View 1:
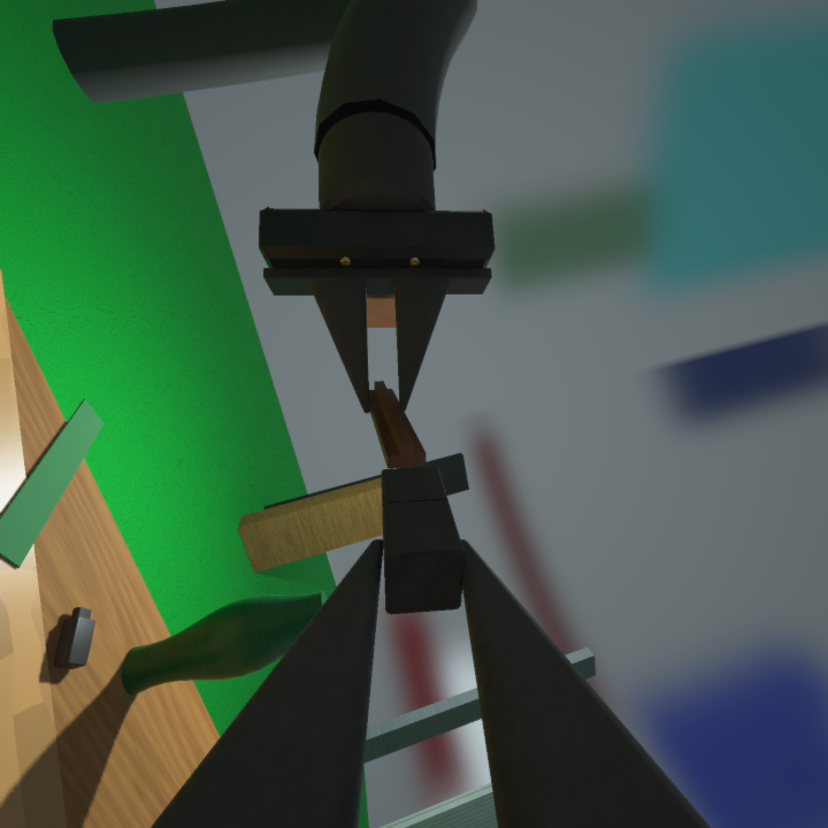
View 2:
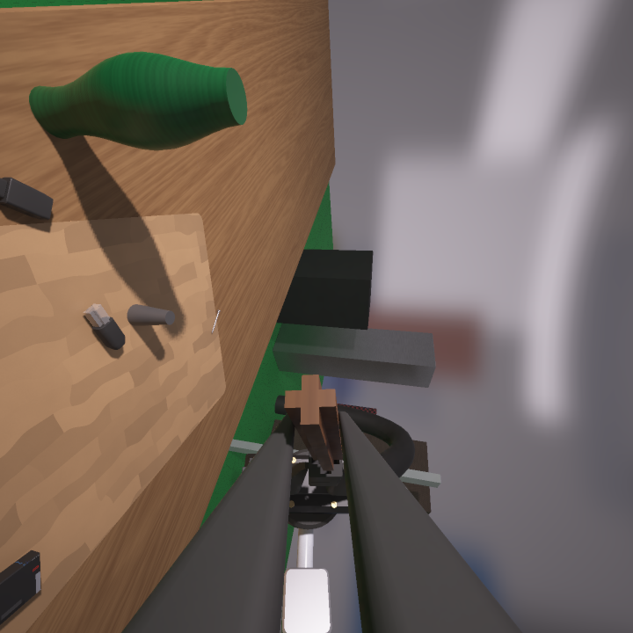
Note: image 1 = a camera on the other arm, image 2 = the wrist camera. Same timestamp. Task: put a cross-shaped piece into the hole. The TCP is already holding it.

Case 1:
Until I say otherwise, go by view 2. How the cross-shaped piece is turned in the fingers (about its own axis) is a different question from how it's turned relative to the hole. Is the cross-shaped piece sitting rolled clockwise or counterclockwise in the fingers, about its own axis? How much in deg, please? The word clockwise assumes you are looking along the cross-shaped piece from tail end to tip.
0 degrees
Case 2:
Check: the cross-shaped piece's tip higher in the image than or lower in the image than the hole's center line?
Lower
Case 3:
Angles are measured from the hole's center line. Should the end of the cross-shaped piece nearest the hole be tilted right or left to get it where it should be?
left
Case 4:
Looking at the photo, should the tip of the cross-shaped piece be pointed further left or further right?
It should be pointed further left.
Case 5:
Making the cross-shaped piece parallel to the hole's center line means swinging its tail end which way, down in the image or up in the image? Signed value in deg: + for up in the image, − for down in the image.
0
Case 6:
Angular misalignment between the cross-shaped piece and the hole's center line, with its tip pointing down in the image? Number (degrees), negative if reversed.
0
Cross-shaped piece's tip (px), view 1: (406, 460)
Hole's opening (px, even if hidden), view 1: (410, 492)
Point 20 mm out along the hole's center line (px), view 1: (405, 462)
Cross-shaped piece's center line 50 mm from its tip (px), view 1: (386, 411)
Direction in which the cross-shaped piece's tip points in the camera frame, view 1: [0.21, 0.37, -0.90]
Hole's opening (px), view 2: (325, 458)
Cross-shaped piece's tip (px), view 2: (328, 454)
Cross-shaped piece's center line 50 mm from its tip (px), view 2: (318, 426)
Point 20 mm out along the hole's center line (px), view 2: (327, 450)
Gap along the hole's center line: 18.5 mm
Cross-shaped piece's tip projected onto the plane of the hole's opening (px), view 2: (326, 461)
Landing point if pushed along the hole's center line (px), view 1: (411, 488)
